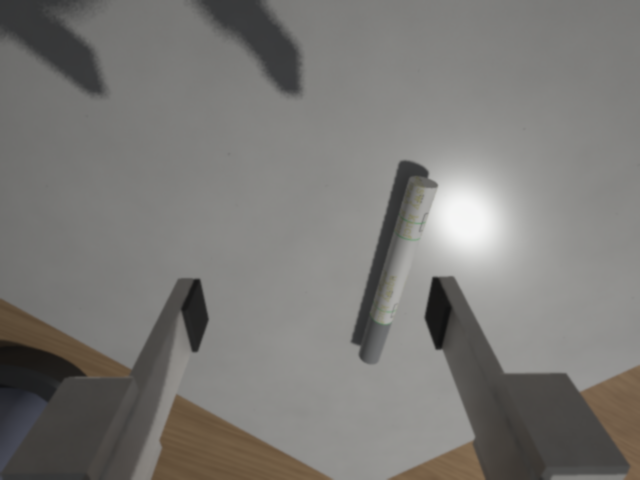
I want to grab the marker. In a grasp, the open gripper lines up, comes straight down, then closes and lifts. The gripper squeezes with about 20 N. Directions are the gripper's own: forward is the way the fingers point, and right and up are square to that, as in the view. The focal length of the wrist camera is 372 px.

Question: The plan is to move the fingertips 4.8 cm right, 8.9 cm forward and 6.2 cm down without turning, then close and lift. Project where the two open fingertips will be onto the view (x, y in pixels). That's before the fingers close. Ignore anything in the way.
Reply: (329, 281) and (451, 280)

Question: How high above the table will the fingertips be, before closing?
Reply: 0.7 cm

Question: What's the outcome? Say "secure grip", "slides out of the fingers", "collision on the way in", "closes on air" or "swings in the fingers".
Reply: secure grip

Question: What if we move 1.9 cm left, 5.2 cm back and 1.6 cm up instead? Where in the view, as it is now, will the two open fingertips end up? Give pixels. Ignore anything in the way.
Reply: (39, 406) and (411, 402)
